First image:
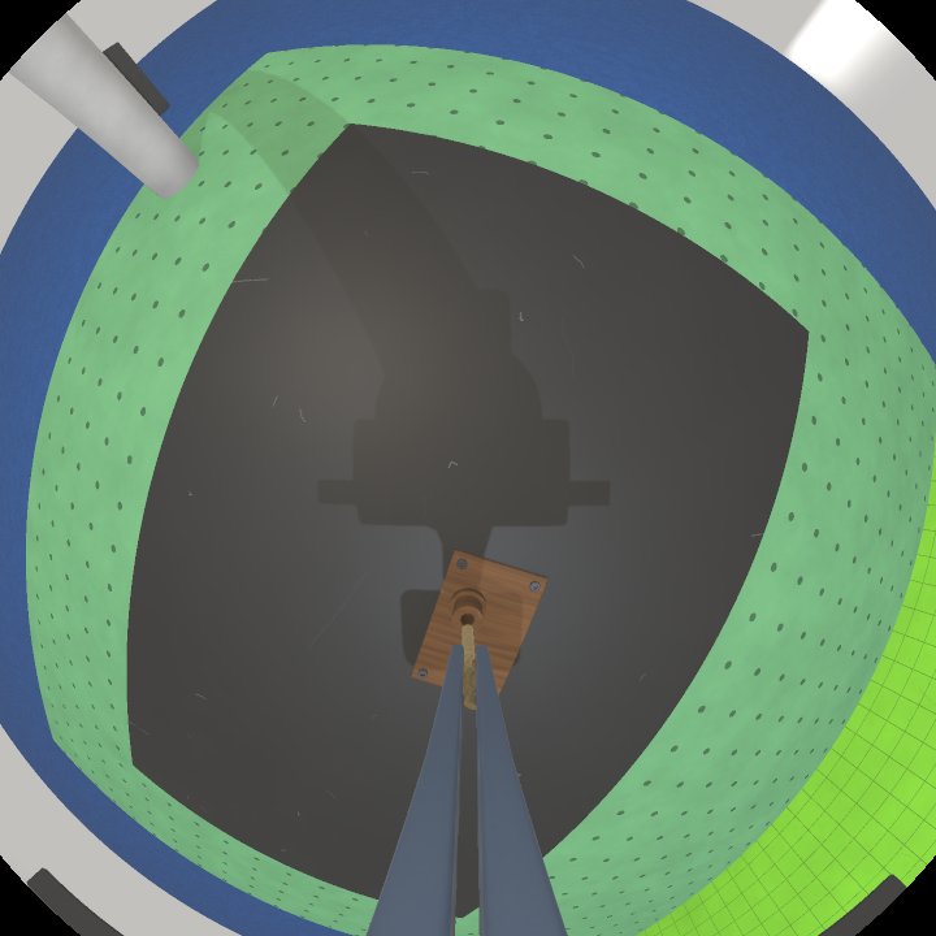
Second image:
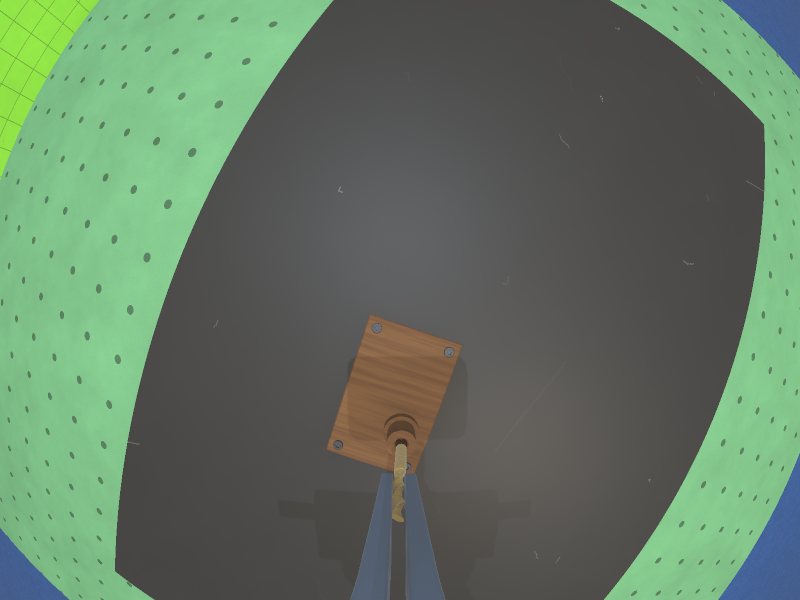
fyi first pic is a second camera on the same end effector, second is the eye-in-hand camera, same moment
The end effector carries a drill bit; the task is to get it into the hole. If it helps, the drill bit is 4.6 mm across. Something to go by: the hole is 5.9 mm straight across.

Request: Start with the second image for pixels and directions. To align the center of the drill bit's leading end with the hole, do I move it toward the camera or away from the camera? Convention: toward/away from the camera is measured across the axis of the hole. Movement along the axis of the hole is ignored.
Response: away

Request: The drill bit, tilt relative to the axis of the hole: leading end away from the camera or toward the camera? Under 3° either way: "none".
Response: none

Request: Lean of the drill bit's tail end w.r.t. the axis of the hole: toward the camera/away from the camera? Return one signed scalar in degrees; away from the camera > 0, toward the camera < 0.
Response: 0
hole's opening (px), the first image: (467, 620)
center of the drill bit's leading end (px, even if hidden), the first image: (467, 628)
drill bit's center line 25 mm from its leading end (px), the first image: (468, 656)
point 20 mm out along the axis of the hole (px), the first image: (467, 639)
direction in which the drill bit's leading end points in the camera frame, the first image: [-0.02, 0.00, 1.00]
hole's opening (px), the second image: (401, 444)
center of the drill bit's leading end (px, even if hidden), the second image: (401, 448)
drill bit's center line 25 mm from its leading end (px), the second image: (399, 472)
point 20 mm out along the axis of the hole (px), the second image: (401, 462)
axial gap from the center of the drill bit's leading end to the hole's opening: 7.0 mm
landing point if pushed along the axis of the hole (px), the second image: (401, 442)
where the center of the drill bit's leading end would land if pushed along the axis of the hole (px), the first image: (467, 622)

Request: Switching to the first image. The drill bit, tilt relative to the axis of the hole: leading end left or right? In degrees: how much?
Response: 1° left
